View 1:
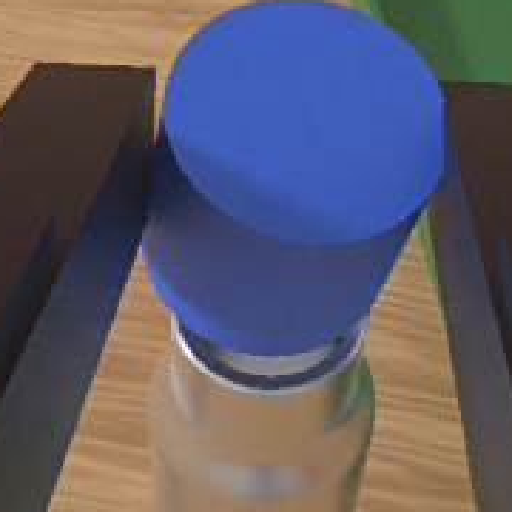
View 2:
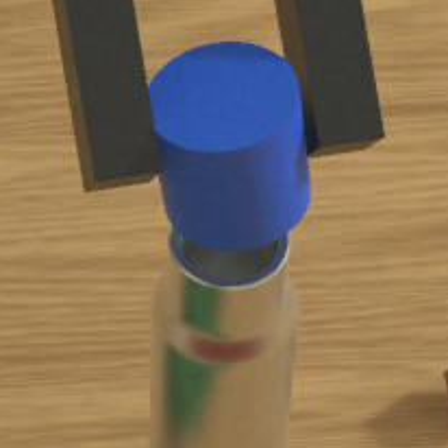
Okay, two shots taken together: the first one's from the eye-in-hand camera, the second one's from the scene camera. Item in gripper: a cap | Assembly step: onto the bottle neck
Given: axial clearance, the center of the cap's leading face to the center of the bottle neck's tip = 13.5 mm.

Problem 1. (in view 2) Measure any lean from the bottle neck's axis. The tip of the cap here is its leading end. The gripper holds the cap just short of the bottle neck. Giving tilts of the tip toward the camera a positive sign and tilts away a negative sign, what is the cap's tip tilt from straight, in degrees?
+5°

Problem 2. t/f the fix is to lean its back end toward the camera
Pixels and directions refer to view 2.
true

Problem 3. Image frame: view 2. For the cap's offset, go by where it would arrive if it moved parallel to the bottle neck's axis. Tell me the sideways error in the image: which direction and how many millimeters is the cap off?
Right, 1.1 mm

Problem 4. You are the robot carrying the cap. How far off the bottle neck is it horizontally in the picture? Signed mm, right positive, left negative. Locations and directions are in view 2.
+1.1 mm
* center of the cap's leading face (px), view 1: (266, 239)
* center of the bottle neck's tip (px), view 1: (271, 303)
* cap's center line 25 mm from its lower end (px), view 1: (305, 126)
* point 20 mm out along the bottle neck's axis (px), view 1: (279, 207)
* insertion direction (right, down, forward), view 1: [-0.10, 0.68, 0.72]
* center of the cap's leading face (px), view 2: (237, 196)
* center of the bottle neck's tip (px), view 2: (229, 238)
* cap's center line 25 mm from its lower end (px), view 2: (223, 105)
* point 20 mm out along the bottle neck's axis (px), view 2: (233, 176)
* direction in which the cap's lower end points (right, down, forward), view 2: [0.14, 0.61, 0.78]
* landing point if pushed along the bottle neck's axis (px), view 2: (235, 238)
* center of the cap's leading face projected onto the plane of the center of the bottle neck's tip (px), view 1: (262, 302)

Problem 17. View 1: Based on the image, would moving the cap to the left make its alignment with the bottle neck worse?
Yes
